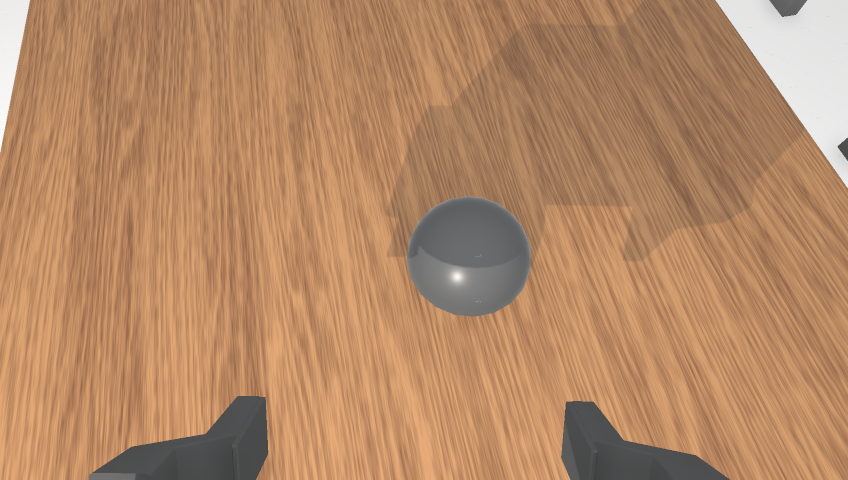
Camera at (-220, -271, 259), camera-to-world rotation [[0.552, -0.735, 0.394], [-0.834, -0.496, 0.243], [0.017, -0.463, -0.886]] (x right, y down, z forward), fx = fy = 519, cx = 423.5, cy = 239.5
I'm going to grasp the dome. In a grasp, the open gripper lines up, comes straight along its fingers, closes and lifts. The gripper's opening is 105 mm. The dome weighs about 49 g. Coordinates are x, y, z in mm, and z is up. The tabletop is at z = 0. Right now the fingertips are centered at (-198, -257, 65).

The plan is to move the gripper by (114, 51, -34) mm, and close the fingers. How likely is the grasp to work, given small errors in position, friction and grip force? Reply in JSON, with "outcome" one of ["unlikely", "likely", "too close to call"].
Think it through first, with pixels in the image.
Open fingertips: (355, 186) and (556, 190)
Their height above the table: 31 mm
Way in: clear.
The fingers overlap it by 11 mm from their tips.
They meet a corner or a slope.
That's too steep for friction to hold.
Answer: {"outcome": "unlikely"}

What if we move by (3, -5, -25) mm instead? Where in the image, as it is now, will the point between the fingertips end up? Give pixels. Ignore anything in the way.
(431, 437)

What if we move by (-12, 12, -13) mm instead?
(371, 441)

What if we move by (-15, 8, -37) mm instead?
(379, 459)

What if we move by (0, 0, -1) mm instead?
(415, 427)

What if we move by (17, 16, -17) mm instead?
(405, 374)

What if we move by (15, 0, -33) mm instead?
(435, 406)

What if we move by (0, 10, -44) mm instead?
(396, 428)

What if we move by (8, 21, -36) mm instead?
(384, 394)
